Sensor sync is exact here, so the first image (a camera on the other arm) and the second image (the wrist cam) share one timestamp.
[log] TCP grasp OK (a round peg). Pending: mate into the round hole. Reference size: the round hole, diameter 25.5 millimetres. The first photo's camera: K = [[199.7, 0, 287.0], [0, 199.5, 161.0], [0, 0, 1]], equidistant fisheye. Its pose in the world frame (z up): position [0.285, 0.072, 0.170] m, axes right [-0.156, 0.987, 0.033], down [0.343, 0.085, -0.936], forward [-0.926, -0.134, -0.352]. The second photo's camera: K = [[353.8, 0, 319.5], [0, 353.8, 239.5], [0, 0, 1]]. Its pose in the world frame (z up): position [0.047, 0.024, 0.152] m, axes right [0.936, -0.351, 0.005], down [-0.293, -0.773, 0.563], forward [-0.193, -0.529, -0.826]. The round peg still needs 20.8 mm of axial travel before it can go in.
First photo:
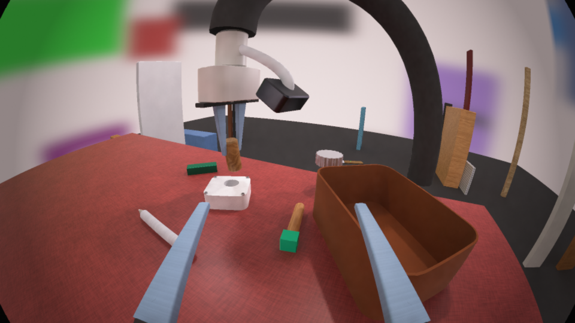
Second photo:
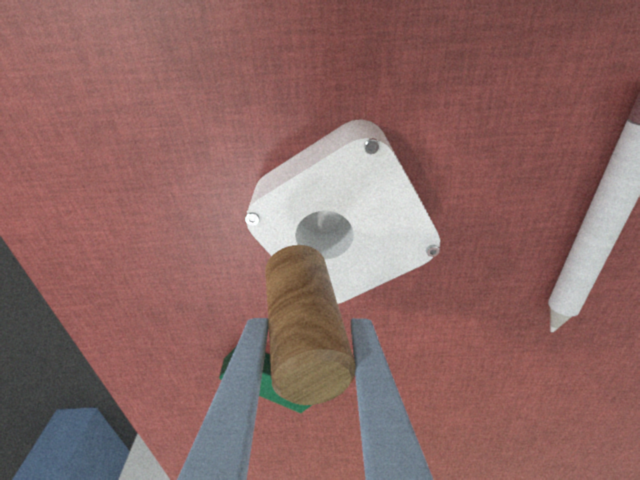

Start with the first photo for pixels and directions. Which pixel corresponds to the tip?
[235, 168]
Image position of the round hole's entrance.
[231, 182]
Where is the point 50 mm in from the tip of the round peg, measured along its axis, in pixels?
[229, 140]
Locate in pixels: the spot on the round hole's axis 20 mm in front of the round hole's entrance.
[230, 171]
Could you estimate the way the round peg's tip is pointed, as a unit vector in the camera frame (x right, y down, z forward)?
[0.05, 0.88, 0.48]
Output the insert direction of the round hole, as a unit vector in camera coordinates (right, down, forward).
[-0.03, 0.94, 0.35]
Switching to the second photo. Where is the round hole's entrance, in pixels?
[324, 236]
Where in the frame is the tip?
[295, 266]
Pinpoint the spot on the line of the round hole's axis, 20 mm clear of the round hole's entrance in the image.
[325, 264]
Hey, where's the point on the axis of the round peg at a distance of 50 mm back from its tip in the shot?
[315, 380]
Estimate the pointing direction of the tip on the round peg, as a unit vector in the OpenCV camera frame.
[-0.16, -0.56, 0.81]
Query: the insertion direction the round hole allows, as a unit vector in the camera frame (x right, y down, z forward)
[-0.01, -0.56, 0.83]
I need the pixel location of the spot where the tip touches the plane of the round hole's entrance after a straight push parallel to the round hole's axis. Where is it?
[298, 236]
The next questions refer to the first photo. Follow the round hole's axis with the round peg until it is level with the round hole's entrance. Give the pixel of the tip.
[236, 180]
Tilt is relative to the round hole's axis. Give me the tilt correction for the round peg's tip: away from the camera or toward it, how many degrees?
Toward the camera, 6°
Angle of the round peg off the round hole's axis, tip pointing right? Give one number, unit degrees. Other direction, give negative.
7
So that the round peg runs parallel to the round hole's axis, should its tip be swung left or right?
Left
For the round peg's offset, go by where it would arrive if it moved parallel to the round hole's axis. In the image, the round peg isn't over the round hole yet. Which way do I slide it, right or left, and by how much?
Left, 8 mm
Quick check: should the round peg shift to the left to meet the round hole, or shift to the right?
It should shift to the left.
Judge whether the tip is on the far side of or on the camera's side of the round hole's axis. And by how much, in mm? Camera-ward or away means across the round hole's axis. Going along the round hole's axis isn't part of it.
Far side, 8 mm
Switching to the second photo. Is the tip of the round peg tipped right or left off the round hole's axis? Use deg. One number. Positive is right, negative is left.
-9
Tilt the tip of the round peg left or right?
Right
